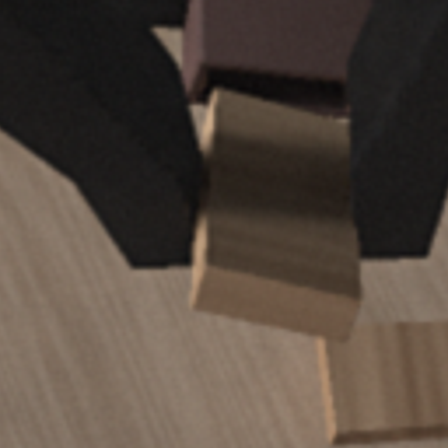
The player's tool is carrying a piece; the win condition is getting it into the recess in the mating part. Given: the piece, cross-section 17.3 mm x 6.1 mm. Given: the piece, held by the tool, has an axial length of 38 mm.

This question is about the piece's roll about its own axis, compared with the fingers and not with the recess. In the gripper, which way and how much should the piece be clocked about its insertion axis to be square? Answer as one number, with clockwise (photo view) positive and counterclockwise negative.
-19°

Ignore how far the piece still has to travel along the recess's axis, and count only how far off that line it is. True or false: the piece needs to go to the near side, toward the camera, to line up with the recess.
False

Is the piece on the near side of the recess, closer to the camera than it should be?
Yes

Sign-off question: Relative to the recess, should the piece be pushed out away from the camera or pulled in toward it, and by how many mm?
Out away from the camera, 2.1 mm

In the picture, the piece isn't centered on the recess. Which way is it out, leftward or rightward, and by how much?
Leftward, 0.7 mm

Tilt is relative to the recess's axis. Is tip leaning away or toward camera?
away

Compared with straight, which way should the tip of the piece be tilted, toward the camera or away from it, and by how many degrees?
Toward the camera, 34°
